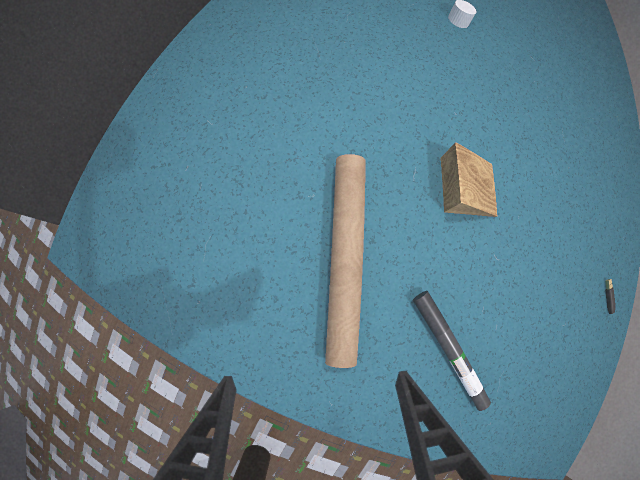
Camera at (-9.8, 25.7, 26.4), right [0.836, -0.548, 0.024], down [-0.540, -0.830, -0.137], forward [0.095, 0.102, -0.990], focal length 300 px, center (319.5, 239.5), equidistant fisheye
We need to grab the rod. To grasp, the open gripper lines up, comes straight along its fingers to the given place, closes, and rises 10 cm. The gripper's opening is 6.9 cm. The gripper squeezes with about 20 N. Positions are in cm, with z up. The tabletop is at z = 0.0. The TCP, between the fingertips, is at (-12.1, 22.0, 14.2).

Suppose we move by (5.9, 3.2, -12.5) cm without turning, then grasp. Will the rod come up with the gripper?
Yes.

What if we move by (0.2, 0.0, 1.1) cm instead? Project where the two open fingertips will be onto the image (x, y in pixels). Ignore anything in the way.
(231, 389) and (409, 383)

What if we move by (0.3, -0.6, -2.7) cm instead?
(259, 374) and (394, 369)

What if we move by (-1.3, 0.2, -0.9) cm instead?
(214, 385) and (365, 384)

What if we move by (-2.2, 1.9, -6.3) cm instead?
(215, 342) and (324, 342)

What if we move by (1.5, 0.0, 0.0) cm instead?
(262, 365) and (424, 357)

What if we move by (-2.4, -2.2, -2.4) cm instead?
(234, 421) and (366, 420)

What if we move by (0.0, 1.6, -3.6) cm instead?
(234, 337) and (363, 335)
